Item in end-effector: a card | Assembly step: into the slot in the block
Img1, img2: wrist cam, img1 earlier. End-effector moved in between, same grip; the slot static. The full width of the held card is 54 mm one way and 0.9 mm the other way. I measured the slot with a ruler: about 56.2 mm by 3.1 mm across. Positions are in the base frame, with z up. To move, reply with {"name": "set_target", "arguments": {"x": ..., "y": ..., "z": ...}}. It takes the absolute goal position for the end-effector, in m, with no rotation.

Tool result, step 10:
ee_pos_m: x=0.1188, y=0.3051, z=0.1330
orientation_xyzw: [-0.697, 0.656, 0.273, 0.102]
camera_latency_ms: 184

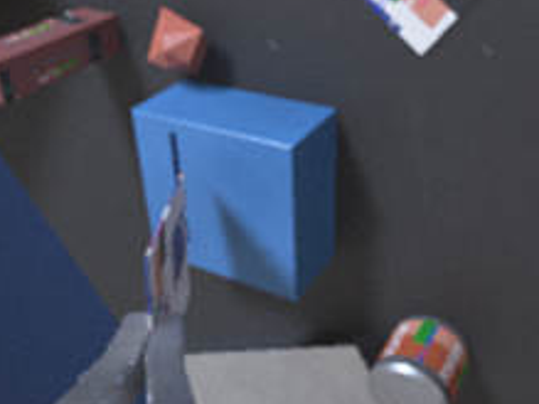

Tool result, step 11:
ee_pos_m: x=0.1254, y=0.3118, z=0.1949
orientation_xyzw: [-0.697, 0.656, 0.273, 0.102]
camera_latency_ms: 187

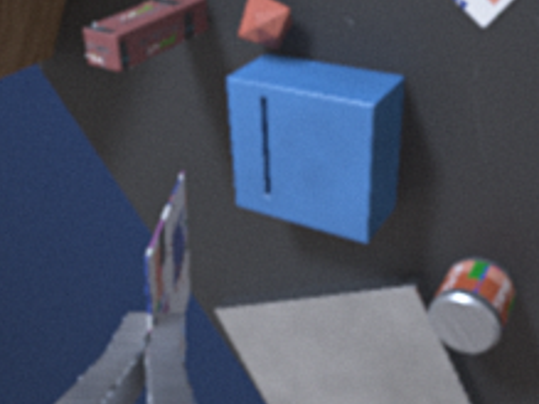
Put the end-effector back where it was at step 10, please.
{"name": "set_target", "arguments": {"x": 0.1188, "y": 0.3051, "z": 0.1330}}
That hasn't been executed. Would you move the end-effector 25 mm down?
{"name": "set_target", "arguments": {"x": 0.1254, "y": 0.3118, "z": 0.1699}}
